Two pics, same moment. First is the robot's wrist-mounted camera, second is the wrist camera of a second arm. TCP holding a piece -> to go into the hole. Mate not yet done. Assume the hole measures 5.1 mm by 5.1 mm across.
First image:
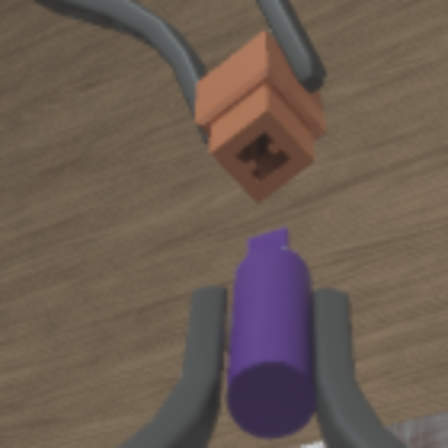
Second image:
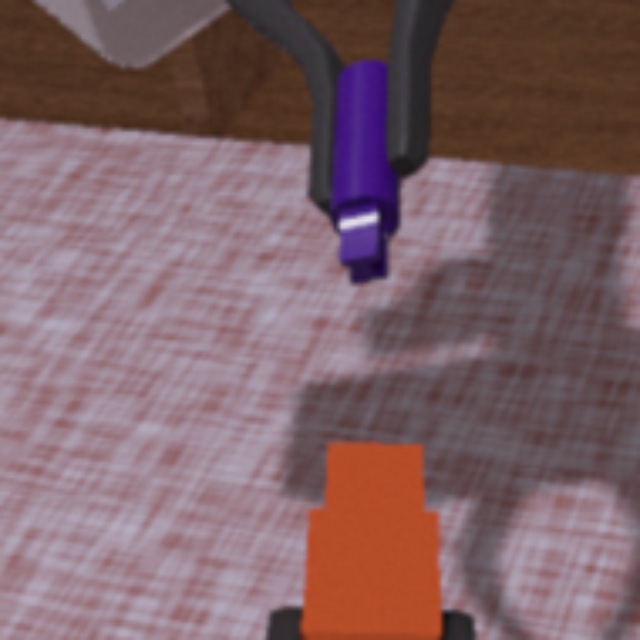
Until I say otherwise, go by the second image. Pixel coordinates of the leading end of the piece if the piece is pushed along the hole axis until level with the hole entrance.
[357, 465]

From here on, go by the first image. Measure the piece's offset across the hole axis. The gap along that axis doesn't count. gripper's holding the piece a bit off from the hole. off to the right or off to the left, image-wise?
to the right

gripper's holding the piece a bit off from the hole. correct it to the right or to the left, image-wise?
to the left

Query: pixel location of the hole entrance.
[262, 157]

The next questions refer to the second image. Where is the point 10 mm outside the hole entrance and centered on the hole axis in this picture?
[376, 399]

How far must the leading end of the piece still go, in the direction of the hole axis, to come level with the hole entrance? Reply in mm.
28.1 mm

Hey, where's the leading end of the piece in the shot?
[363, 270]

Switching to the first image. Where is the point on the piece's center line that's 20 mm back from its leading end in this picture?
[272, 340]

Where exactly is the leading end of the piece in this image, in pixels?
[274, 249]

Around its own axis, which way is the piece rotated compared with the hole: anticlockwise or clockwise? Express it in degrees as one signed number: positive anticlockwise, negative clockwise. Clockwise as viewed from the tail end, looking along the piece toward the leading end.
-19.8

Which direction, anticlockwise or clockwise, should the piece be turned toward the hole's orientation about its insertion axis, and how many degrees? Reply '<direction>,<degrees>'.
anticlockwise,19.8

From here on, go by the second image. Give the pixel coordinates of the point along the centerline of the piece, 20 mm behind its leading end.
[368, 146]

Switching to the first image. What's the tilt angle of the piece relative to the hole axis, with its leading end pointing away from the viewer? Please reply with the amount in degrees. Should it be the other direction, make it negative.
+2.5

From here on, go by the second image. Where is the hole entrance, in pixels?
[375, 472]

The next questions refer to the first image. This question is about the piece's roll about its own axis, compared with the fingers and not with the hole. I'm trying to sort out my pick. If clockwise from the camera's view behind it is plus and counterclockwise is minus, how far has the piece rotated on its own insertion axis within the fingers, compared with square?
-20.8°

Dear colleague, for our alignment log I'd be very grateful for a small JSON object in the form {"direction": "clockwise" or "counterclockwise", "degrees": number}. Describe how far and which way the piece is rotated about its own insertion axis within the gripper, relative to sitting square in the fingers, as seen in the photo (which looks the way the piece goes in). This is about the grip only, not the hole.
{"direction": "counterclockwise", "degrees": 20.8}

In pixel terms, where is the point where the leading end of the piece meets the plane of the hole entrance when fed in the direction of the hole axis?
[267, 142]

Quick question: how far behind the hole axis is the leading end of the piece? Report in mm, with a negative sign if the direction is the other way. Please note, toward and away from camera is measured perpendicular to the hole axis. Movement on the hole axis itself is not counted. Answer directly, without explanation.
-2.0

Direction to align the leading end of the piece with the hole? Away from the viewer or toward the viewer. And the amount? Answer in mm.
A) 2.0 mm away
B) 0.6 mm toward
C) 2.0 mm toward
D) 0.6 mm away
A

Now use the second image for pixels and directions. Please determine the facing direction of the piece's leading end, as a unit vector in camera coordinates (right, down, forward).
[-0.01, 0.82, -0.57]

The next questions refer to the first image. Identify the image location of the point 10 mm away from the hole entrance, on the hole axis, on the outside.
[264, 192]
